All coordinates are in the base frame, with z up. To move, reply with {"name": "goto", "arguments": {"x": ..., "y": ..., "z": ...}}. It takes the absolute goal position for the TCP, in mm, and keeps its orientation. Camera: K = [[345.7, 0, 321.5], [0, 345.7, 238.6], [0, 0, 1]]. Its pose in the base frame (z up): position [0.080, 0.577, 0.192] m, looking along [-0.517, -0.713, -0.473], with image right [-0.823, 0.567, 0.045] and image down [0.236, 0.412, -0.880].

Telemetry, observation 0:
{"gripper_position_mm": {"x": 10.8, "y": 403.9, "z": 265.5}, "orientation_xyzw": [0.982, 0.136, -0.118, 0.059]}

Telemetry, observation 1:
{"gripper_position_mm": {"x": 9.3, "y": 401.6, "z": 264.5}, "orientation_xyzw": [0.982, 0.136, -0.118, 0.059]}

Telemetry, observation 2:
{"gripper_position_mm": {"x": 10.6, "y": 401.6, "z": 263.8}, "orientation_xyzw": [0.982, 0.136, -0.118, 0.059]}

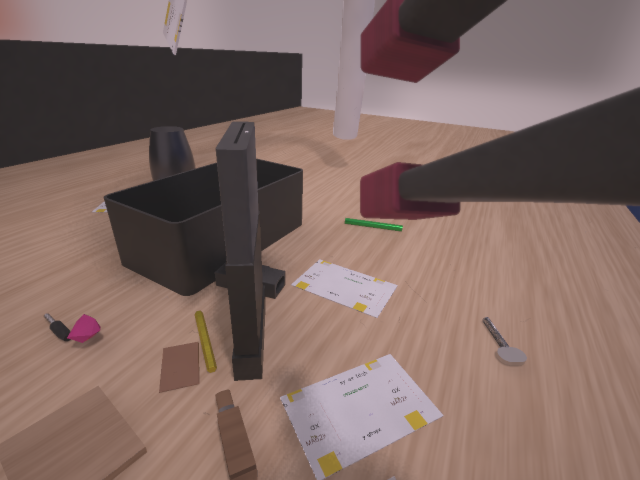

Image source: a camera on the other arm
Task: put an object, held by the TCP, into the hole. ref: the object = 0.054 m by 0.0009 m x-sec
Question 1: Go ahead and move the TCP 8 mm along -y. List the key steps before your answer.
Now at {"x": 10.6, "y": 401.6, "z": 263.8}
Move by {"x": 0.0, "y": -8.0, "z": 0.0}
x: 10.6 + 0.0 = 10.6
y: 401.6 - 8.0 = 393.6
z: 263.8 + 0.0 = 263.8
Final answer: {"name": "goto", "arguments": {"x": 10.6, "y": 393.6, "z": 263.8}}
